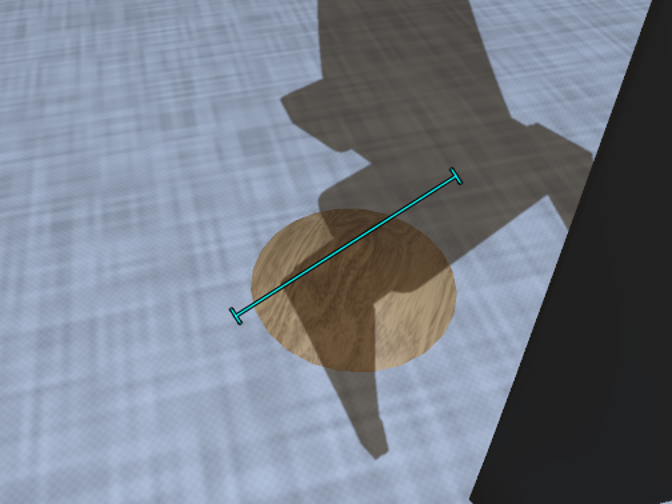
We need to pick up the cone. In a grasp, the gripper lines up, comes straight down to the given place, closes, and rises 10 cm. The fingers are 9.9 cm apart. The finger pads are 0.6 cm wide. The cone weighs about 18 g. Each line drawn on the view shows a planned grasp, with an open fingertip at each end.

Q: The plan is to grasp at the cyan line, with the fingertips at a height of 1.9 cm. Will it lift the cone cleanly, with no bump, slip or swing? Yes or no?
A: No
